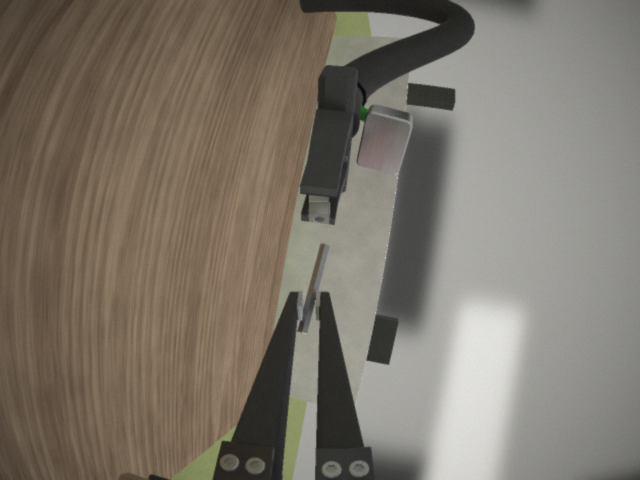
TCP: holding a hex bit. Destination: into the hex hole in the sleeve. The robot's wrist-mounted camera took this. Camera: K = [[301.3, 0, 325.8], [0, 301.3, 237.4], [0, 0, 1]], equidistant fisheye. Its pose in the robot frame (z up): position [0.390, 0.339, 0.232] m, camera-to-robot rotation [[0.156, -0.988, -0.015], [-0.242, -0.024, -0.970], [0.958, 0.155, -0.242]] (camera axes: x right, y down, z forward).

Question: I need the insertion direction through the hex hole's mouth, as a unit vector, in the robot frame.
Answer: [0.87, -0.42, -0.25]

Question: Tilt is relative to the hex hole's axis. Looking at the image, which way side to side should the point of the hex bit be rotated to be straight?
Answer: Left

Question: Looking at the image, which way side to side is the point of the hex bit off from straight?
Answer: Right

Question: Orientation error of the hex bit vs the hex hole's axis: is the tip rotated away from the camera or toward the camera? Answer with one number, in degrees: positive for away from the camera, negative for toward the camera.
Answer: -7

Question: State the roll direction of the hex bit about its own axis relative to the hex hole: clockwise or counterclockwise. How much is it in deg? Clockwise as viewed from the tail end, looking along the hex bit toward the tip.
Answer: Hard to tell from this view: somewhere between 16 degrees clockwise and 27 degrees counterclockwise. A closer look or another angle would help.

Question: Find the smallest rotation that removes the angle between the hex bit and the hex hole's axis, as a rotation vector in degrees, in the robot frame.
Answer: [5, 14, -4]

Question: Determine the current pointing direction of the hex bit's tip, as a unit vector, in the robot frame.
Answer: [0.93, -0.37, 0.00]

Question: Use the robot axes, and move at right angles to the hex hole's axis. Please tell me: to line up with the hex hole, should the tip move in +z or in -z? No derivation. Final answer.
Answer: -z
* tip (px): (324, 245)
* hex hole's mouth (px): (319, 219)
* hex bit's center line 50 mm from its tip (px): (304, 323)
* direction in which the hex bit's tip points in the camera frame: [0.24, -0.91, 0.35]

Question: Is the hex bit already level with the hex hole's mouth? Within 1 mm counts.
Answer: no
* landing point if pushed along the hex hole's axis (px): (325, 219)
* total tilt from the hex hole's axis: 15 degrees
